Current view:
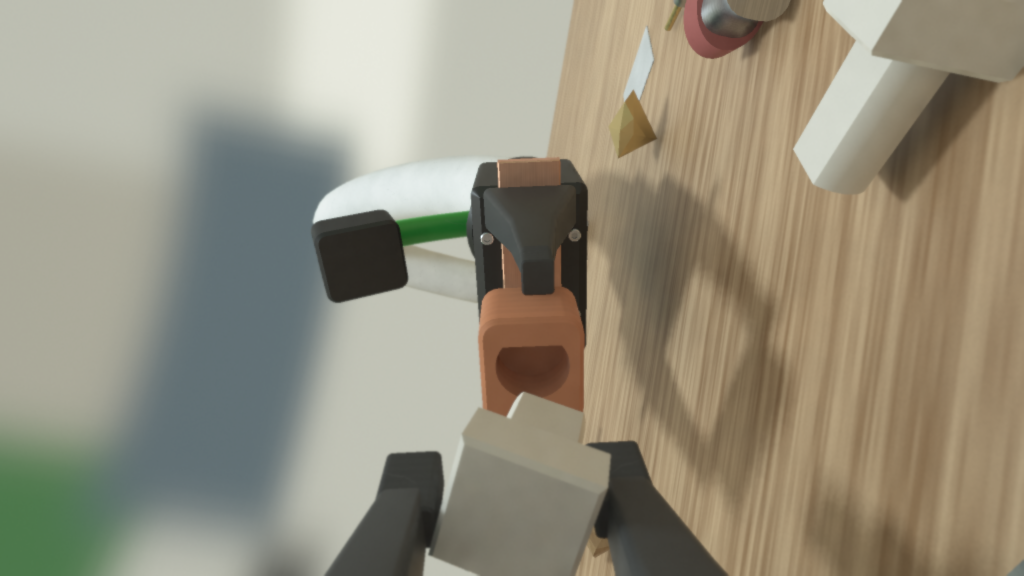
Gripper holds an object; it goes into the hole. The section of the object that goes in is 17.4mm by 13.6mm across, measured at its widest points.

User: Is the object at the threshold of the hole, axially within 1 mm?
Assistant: No
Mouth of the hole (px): (532, 367)

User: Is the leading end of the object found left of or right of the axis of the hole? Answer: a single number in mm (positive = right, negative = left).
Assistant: 2.4

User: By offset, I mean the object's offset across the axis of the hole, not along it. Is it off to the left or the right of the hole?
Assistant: right

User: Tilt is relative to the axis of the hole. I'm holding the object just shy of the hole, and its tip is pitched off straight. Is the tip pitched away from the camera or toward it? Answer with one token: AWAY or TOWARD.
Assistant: AWAY

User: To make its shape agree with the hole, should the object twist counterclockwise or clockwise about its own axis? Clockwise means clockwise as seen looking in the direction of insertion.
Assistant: Counterclockwise

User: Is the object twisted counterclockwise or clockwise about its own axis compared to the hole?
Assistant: Clockwise
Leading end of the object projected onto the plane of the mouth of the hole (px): (542, 369)

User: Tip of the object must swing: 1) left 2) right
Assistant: 1

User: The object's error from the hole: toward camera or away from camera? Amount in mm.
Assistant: Away from camera, 0.9 mm.

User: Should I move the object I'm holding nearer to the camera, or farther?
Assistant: I should move it nearer.
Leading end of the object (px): (547, 421)
